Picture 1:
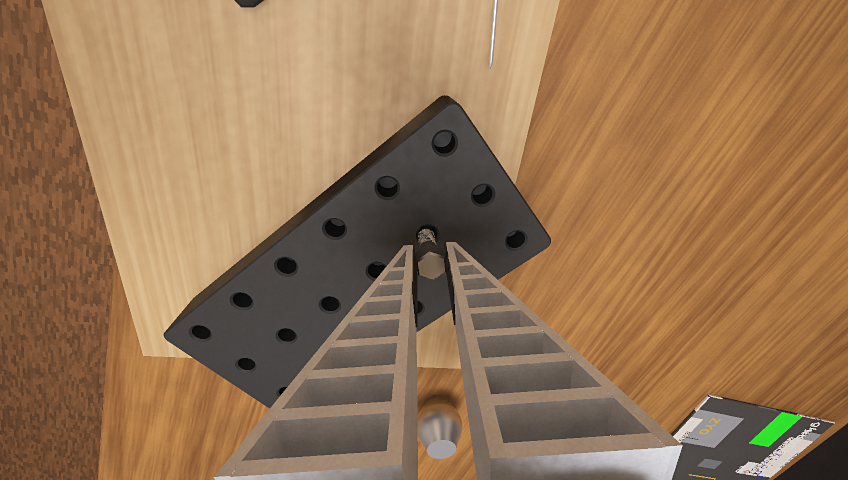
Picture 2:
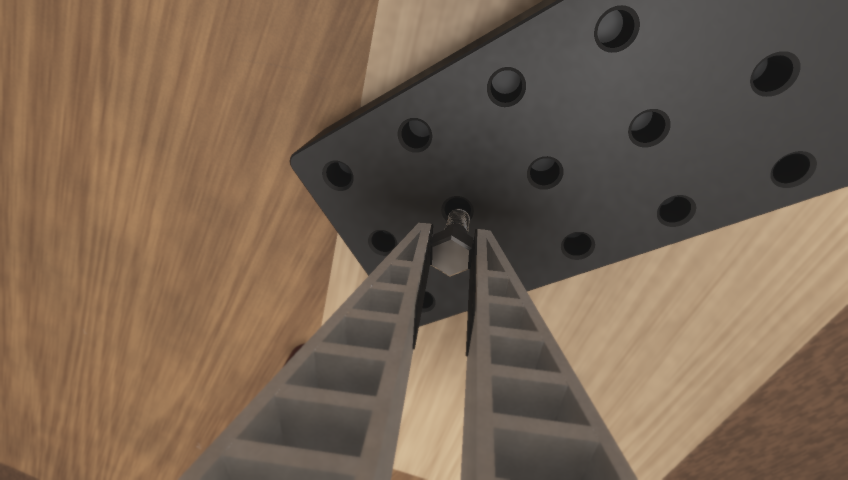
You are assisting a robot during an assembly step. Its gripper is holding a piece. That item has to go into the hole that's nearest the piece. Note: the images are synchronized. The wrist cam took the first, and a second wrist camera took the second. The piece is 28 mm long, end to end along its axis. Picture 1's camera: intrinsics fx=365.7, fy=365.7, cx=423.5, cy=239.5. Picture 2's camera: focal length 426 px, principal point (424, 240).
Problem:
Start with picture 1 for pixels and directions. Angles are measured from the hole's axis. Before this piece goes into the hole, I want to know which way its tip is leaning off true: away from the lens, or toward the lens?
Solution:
Toward the lens
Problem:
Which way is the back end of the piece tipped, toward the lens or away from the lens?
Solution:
Away from the lens
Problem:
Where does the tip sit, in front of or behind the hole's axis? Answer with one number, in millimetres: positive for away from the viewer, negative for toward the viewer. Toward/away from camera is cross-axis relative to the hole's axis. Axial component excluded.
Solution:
-1.4
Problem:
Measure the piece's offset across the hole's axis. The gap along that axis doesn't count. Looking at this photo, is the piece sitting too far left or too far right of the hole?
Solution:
It's sitting too far left.
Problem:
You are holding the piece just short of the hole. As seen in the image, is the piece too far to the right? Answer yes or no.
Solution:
No
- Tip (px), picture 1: (426, 235)
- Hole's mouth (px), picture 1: (427, 235)
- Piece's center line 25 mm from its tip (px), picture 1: (430, 263)
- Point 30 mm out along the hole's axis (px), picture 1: (433, 266)
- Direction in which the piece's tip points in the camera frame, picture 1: [-0.08, -0.48, 0.87]
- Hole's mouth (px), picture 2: (457, 210)
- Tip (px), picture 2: (459, 218)
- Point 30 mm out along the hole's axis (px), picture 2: (448, 255)
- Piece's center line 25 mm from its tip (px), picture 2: (451, 253)
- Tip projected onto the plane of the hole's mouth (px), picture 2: (459, 214)
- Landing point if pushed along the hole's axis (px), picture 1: (425, 232)
